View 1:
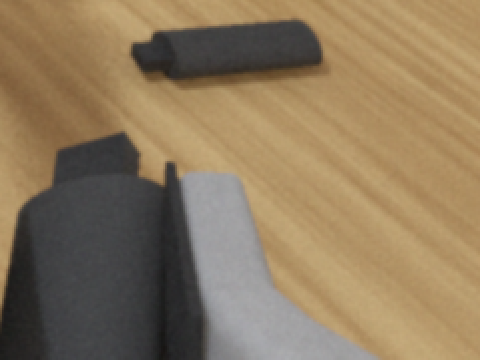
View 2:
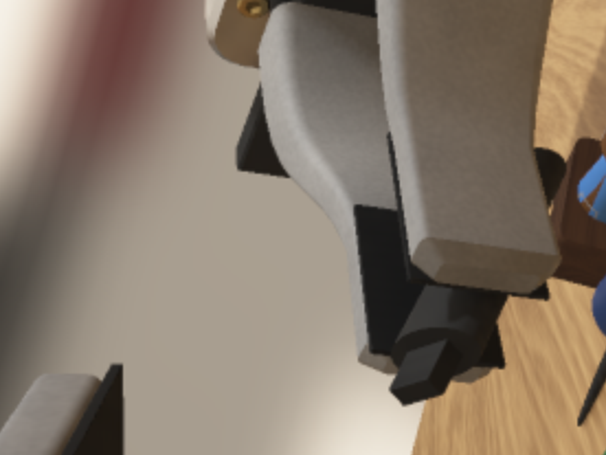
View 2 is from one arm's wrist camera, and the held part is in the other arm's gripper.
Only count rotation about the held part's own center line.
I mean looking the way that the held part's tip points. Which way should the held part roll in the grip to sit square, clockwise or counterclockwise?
Clockwise
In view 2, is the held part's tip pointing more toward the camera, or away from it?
Toward
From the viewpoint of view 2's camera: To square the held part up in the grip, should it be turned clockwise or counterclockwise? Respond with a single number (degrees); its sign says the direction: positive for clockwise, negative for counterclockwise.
-29
